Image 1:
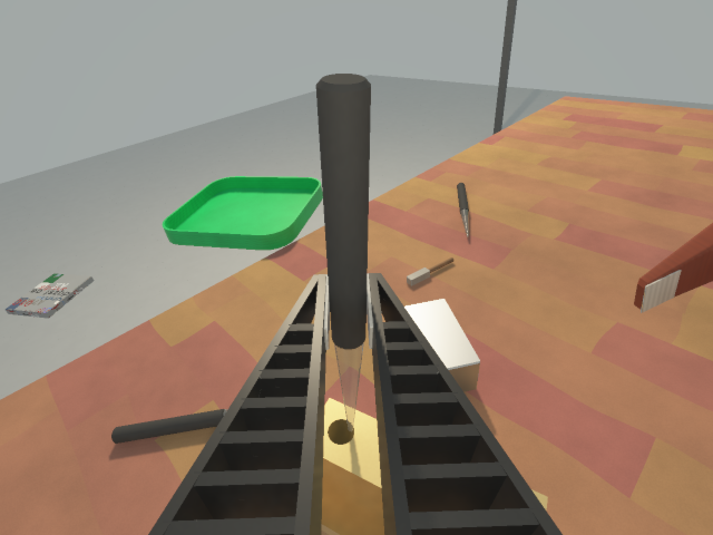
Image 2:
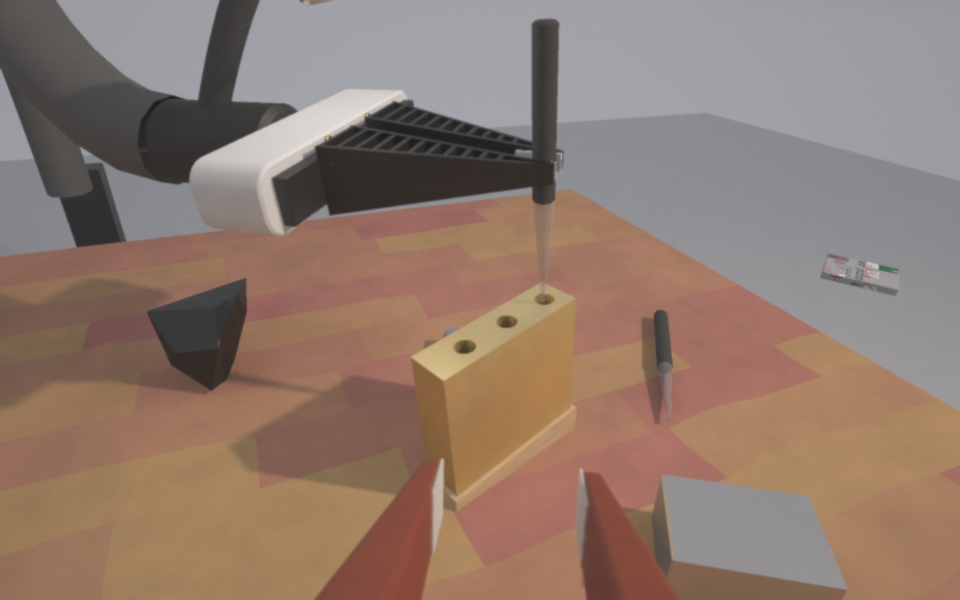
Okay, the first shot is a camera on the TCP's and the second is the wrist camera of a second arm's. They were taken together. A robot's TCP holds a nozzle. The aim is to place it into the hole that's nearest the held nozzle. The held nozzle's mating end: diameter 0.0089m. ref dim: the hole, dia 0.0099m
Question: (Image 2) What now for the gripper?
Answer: Shift the nozzle 0.7 mm right and 3.5 mm away from the camera. Then slide it straight in.
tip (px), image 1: (350, 429)
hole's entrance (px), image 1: (341, 431)
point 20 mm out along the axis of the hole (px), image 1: (339, 401)
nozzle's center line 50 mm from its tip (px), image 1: (348, 338)
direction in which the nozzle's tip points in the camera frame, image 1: [0.00, 0.78, 0.63]
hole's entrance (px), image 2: (544, 299)
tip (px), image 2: (542, 301)
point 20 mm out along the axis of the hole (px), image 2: (544, 262)
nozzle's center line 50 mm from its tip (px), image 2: (543, 201)
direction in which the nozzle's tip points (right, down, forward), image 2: [0.05, 0.84, 0.55]
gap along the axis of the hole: 1.2 mm
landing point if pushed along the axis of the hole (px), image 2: (542, 303)
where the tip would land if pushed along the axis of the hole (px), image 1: (350, 431)
